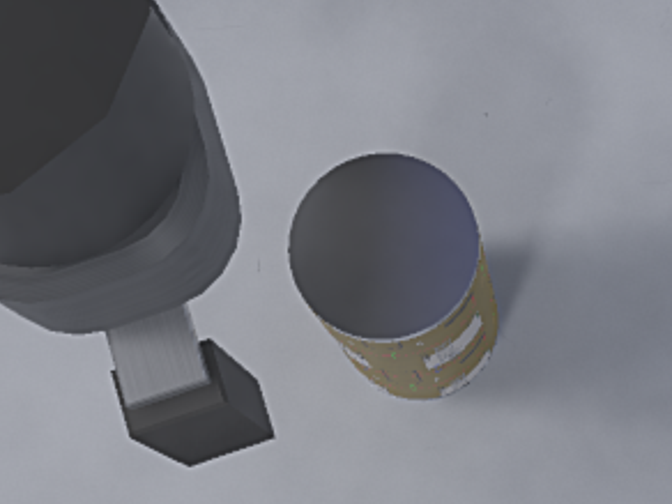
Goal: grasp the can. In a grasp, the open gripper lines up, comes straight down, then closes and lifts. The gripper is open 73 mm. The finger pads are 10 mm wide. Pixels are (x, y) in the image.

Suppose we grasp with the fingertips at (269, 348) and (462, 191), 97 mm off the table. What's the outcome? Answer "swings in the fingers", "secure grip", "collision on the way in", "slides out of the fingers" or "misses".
secure grip
